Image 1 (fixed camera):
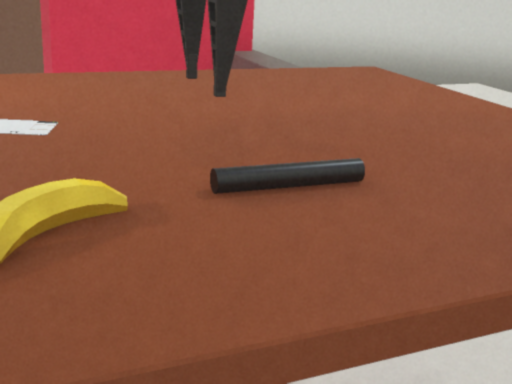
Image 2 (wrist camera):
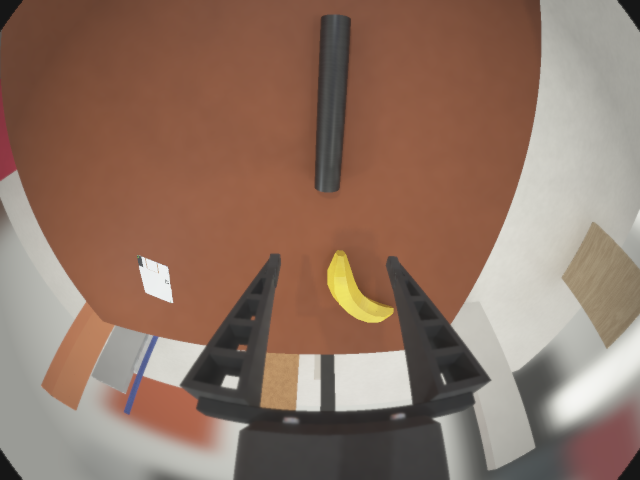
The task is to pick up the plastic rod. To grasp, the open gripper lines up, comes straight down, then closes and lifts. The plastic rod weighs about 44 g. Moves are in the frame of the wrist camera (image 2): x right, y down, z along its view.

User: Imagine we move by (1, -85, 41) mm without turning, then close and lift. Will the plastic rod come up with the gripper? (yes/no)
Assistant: yes

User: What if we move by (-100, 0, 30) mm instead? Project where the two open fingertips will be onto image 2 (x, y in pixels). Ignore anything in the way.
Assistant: (170, 253) and (238, 256)

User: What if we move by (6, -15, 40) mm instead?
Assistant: (297, 234) and (379, 236)

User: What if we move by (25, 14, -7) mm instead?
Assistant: (322, 285) and (427, 284)

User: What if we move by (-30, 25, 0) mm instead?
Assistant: (234, 298) and (336, 303)

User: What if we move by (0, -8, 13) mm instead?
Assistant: (284, 245) and (381, 247)

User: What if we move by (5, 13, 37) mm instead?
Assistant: (296, 271) and (379, 273)

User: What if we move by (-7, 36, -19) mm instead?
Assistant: (263, 327) and (380, 329)

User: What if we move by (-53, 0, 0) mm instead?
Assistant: (201, 257) and (298, 261)
